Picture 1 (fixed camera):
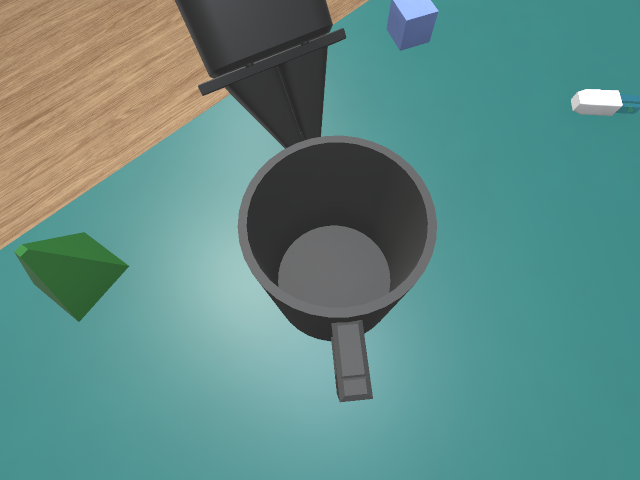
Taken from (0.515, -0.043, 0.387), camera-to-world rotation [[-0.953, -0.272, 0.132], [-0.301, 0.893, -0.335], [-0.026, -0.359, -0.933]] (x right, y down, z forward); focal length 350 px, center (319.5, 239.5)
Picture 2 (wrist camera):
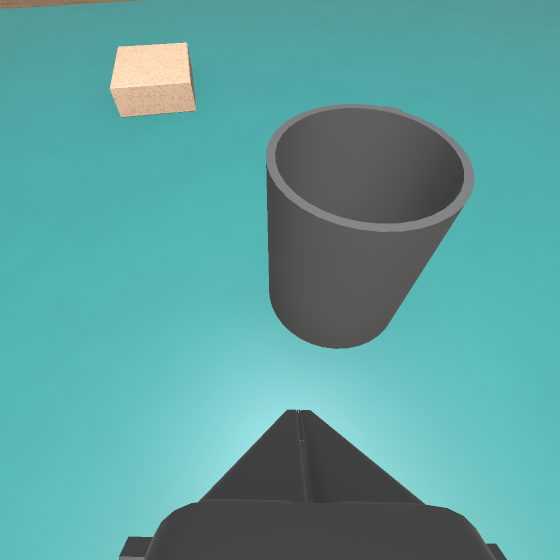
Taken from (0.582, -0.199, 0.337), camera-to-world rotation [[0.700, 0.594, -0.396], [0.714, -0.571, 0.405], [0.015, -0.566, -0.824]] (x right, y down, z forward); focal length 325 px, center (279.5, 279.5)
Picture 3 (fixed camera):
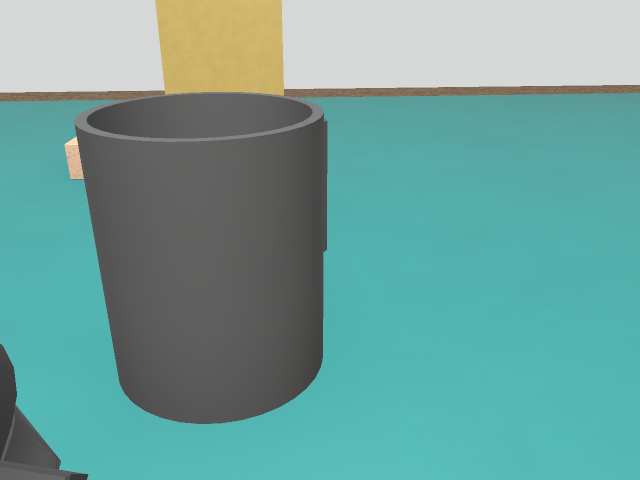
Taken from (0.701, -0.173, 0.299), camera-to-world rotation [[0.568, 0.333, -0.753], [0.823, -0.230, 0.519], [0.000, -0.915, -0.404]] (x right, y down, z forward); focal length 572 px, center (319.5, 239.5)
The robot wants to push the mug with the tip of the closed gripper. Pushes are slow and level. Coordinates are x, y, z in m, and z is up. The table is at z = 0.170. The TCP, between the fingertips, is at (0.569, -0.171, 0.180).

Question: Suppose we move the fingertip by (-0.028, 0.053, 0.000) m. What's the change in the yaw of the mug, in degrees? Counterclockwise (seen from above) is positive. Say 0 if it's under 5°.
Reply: 0
